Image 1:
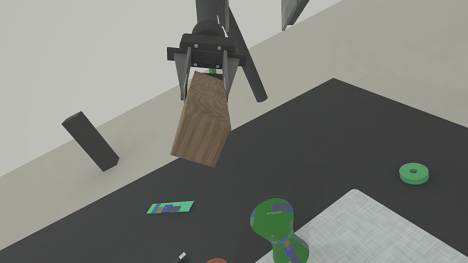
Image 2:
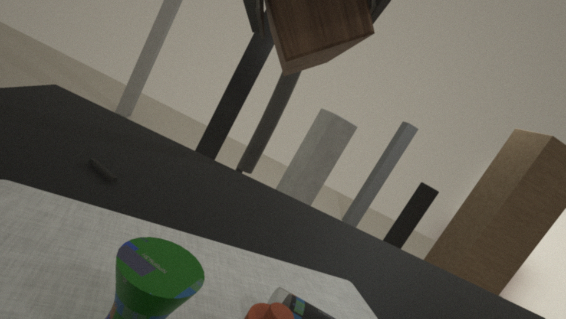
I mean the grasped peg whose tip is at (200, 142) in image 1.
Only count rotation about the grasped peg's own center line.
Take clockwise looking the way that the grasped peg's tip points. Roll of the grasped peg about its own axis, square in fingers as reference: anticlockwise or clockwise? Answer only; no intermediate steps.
Anticlockwise
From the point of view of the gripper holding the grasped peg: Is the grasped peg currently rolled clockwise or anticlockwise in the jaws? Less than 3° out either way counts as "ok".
Anticlockwise
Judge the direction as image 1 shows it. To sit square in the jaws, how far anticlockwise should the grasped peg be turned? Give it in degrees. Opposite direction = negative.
+16.2
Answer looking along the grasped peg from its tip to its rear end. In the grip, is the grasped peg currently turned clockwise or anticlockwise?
Clockwise
